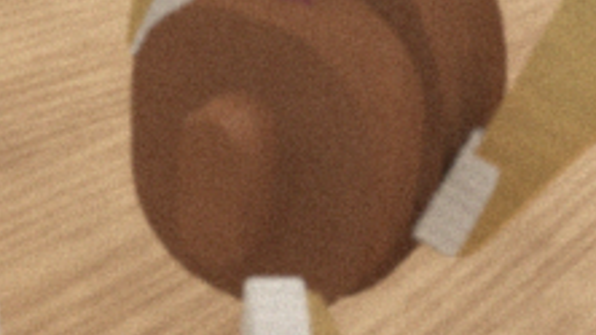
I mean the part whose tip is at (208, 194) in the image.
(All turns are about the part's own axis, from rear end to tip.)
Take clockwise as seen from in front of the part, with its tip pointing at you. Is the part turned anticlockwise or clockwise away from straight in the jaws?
Anticlockwise
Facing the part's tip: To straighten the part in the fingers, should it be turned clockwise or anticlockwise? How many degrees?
Clockwise, 14°
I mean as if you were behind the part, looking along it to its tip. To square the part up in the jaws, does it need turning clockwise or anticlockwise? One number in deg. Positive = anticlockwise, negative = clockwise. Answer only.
+14
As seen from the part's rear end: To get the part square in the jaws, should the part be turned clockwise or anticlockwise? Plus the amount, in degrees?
Anticlockwise, 14°
